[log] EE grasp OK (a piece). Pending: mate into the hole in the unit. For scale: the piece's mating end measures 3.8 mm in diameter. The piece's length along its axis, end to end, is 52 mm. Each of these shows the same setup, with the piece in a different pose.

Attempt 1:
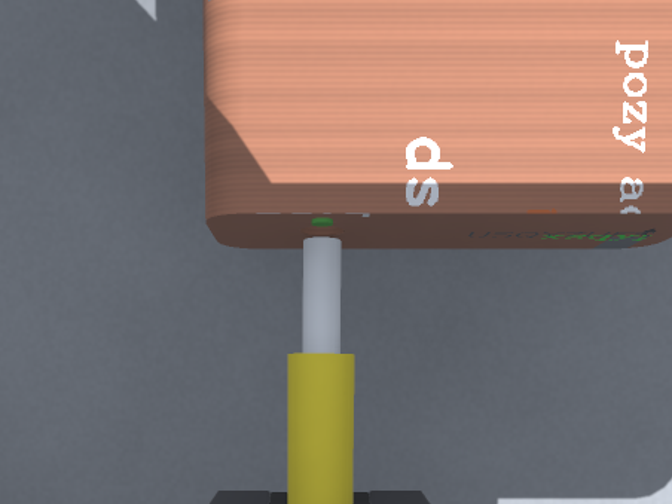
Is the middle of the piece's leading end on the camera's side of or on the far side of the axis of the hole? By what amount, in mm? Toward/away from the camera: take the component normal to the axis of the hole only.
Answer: 1.2 mm to the far side
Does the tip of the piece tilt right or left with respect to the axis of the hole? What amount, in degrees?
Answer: 0.5° right
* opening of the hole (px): [322, 231]
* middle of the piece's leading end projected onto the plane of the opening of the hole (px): [322, 233]

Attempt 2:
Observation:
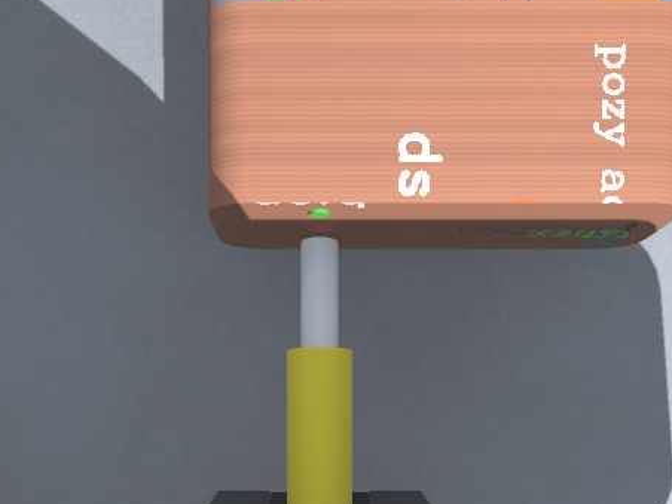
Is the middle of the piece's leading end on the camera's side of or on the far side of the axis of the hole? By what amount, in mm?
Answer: 0.0 mm
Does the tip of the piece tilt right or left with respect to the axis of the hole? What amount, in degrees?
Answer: 0.0°
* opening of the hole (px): [319, 225]
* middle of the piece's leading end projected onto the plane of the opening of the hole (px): [319, 225]

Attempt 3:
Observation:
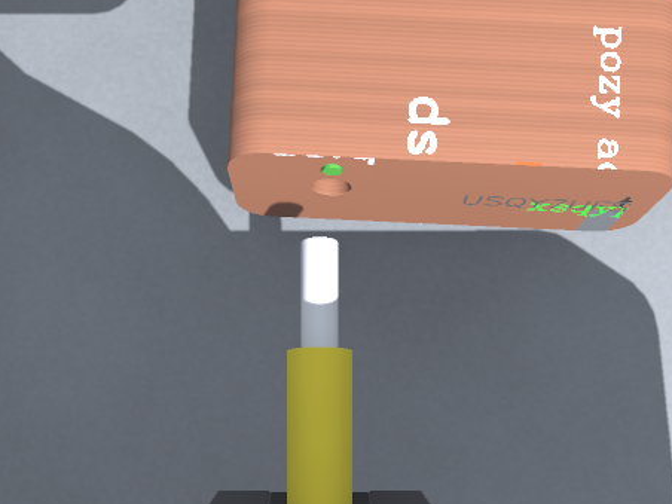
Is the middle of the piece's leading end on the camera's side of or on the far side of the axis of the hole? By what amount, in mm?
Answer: 4.8 mm to the camera's side
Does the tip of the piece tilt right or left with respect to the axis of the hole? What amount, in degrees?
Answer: 2.7° left
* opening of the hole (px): [331, 187]
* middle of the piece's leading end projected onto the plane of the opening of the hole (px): [323, 168]

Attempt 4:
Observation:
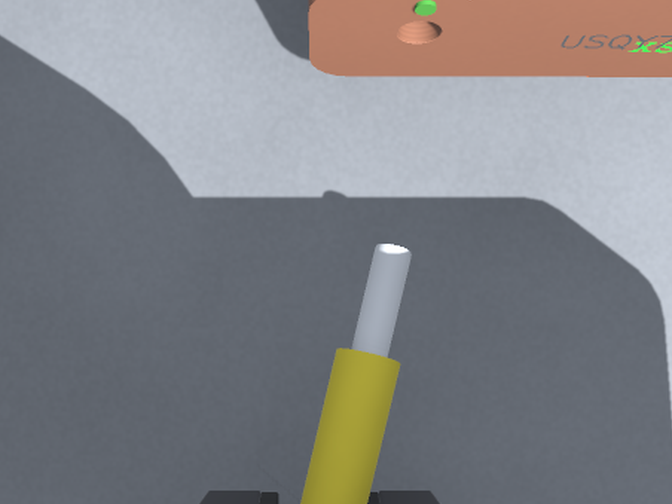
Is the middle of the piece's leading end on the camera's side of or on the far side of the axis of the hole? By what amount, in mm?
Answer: 1.8 mm to the far side
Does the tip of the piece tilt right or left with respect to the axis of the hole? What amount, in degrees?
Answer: 13.1° right
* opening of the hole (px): [419, 32]
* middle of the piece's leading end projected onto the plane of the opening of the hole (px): [395, 42]

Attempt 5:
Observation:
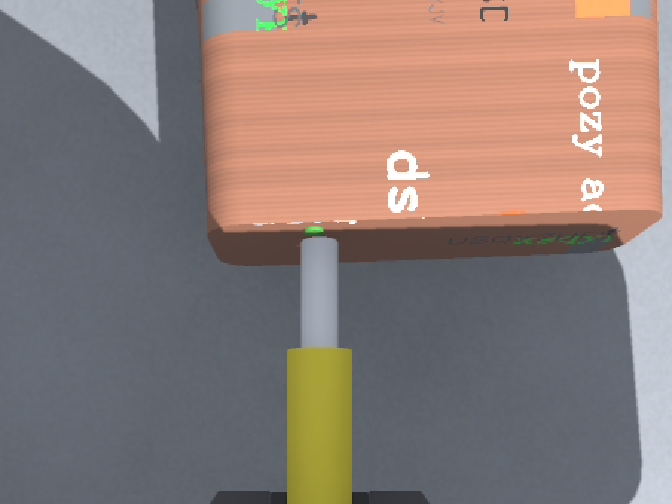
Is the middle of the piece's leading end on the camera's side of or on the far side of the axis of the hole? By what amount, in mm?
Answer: 3.6 mm to the camera's side
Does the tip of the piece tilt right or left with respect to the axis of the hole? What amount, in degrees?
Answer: 2.2° right
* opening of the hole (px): [313, 242]
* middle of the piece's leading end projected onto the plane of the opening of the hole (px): [319, 233]

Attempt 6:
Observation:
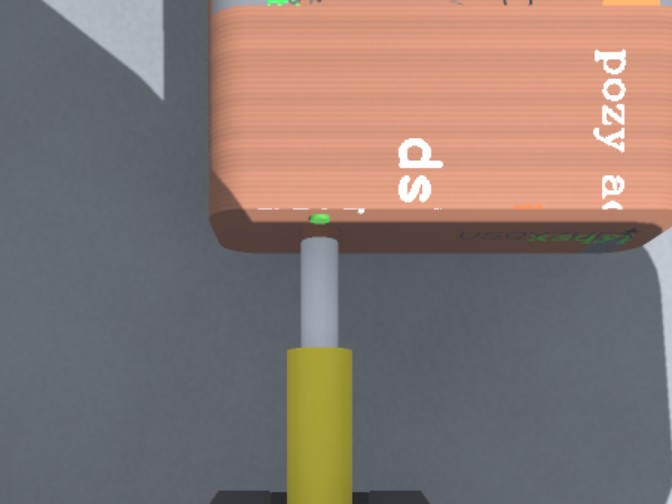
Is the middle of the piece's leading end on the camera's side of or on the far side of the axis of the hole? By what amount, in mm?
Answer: 0.0 mm
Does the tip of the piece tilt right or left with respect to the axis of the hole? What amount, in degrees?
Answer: 0.0°
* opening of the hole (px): [319, 230]
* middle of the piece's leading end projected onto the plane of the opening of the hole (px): [319, 230]

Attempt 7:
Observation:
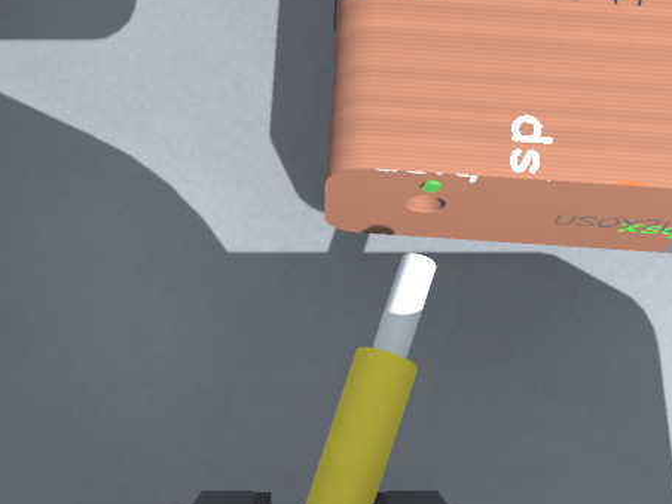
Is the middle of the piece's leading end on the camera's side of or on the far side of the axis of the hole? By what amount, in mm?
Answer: 1.3 mm to the camera's side
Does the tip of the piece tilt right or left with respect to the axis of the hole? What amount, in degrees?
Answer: 14.4° right
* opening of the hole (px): [425, 204]
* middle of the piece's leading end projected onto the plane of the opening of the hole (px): [423, 199]

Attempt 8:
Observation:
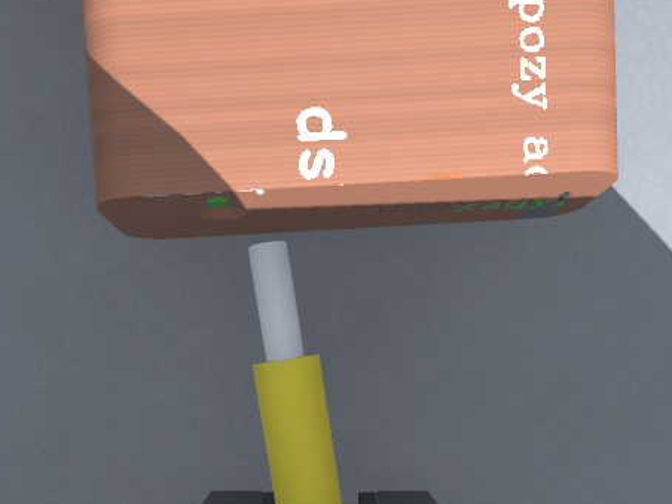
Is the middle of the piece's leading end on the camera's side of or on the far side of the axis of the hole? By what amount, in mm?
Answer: 2.7 mm to the far side
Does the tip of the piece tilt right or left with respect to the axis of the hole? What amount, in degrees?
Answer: 6.1° left
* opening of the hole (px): [223, 213]
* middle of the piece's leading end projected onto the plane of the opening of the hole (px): [265, 218]
